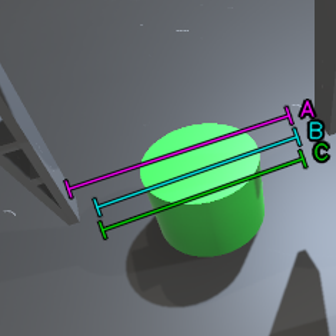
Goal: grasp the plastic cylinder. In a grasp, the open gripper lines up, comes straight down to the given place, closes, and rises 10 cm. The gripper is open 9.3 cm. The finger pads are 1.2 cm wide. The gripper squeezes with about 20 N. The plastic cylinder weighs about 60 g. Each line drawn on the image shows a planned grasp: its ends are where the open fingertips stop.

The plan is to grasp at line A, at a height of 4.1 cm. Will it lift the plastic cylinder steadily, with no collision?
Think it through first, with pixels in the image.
Open fingertips: [68, 189] and [289, 115]
Way in: clear.
Between the pads: nothing. They close 0.6 cm short of it.
Answer: No.
